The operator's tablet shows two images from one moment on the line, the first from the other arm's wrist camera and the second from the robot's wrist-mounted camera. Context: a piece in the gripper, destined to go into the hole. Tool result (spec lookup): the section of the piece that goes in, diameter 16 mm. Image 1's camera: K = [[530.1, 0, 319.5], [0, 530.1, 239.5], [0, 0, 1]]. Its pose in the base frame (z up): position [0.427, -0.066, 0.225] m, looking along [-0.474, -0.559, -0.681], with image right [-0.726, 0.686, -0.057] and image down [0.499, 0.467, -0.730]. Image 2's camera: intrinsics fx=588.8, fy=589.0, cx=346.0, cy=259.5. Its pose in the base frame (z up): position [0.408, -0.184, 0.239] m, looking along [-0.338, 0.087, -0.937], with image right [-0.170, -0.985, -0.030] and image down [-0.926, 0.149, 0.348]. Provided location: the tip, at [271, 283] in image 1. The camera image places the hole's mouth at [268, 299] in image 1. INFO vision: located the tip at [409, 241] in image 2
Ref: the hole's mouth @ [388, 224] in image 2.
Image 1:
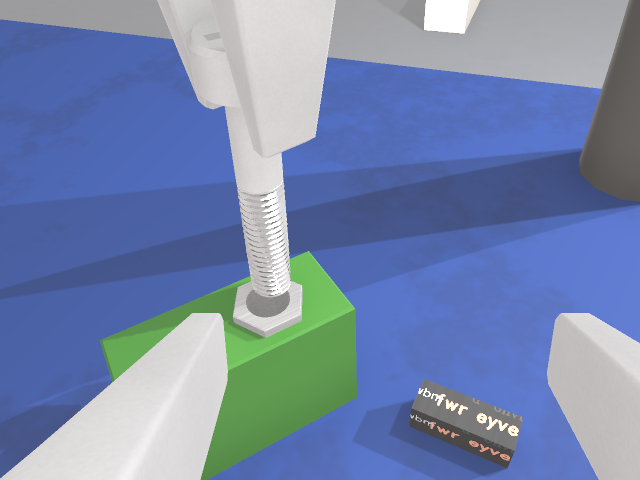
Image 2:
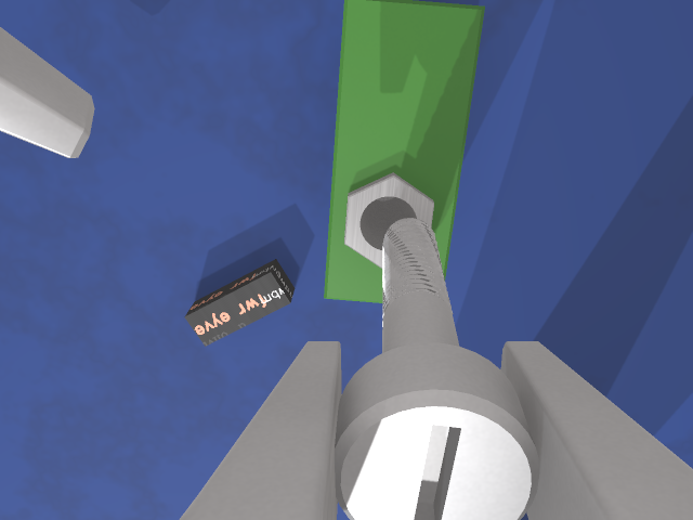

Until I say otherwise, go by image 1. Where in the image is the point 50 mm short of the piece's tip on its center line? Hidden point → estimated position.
[260, 182]

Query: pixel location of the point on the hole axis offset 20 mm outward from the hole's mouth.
[261, 263]

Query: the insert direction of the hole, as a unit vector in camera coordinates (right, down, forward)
[0.06, 0.73, 0.68]

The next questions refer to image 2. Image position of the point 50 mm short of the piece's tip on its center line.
[417, 319]

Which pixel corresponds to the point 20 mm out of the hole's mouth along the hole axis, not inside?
[391, 246]

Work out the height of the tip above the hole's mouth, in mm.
0.5 mm

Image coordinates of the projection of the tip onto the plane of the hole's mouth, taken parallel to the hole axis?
[409, 241]

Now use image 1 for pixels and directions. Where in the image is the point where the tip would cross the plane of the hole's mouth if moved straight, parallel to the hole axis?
[271, 284]

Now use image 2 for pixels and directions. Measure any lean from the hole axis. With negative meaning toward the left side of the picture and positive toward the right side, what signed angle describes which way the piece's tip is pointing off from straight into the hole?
+2°

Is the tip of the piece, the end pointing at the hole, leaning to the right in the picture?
Yes

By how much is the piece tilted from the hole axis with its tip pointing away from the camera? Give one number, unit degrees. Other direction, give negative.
-1

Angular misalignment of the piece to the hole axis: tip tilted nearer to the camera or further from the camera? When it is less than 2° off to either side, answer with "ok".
ok

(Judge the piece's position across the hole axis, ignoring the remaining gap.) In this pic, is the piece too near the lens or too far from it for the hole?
Too far

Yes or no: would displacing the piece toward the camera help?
Yes

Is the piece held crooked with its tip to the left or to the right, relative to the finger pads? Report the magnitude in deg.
Right, 2°
